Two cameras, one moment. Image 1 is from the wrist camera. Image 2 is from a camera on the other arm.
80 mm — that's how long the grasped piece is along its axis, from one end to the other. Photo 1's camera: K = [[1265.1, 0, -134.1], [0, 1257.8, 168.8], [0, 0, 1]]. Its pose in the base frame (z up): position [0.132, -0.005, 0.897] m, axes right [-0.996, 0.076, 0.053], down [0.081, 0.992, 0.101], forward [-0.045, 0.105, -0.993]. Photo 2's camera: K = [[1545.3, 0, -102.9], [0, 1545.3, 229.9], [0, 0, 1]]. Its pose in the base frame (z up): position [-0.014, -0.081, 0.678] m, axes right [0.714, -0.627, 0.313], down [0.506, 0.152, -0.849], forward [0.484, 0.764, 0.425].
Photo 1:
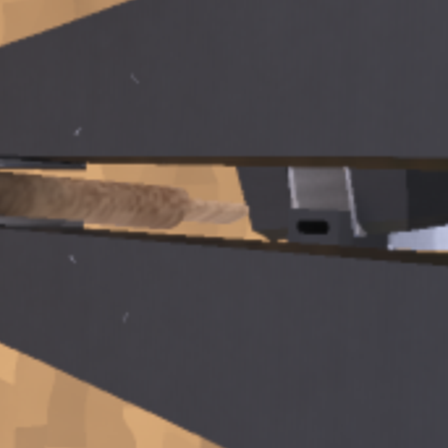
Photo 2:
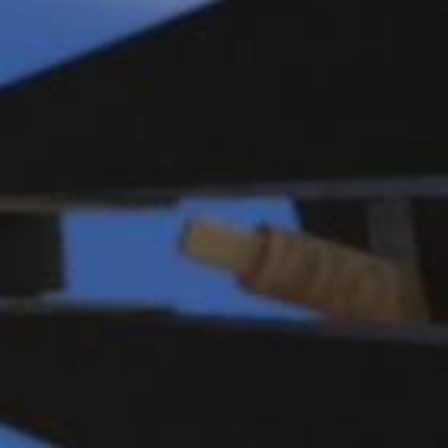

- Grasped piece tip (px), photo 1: [239, 214]
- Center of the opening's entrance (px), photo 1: [312, 227]
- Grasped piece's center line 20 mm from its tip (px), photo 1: [86, 201]
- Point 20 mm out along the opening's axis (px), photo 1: [200, 222]
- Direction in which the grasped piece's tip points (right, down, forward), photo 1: [0.95, 0.08, 0.30]
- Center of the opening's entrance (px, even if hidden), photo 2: [50, 253]
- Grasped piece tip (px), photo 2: [184, 234]
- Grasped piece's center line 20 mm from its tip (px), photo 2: [334, 282]
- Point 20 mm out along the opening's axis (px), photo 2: [212, 253]
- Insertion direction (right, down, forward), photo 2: [-0.87, 0.00, -0.49]
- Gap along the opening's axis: 15.5 mm
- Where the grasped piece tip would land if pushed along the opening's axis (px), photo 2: [56, 233]
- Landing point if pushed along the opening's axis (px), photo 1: [325, 218]
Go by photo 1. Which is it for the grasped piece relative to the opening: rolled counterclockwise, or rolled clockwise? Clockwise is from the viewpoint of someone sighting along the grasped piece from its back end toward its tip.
Counterclockwise
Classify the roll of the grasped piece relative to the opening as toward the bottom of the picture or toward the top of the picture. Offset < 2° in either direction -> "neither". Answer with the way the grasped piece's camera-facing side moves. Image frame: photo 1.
Up
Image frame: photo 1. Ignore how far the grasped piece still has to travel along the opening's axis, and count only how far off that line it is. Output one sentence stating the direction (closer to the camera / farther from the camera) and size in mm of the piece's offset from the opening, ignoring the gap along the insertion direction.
The piece is 1.8 mm closer to the camera.
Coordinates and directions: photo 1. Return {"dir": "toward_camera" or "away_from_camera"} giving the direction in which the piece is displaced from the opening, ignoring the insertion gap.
{"dir": "toward_camera"}
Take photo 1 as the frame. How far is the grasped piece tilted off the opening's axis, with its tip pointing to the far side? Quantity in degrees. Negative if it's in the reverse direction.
-15
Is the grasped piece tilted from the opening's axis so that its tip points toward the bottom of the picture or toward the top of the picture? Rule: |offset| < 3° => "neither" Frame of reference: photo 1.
neither
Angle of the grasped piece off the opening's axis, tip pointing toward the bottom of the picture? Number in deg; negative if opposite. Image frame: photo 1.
2
